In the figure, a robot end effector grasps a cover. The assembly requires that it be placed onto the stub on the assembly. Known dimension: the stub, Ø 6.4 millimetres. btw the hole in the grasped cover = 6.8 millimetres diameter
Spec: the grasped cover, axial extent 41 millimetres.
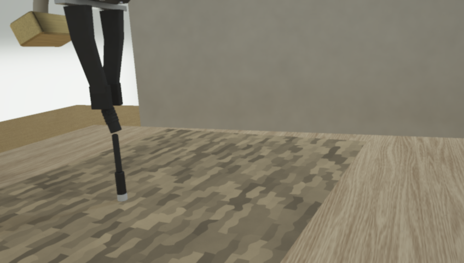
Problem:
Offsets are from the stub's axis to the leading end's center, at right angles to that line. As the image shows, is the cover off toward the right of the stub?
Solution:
Yes
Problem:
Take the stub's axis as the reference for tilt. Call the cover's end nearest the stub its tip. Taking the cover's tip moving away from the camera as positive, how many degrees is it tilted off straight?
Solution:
-15°
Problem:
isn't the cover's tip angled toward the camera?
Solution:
yes
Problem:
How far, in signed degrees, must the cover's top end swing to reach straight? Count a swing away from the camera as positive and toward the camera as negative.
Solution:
-15°
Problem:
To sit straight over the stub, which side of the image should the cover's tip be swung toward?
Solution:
Left
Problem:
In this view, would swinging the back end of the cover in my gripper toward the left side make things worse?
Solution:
Yes
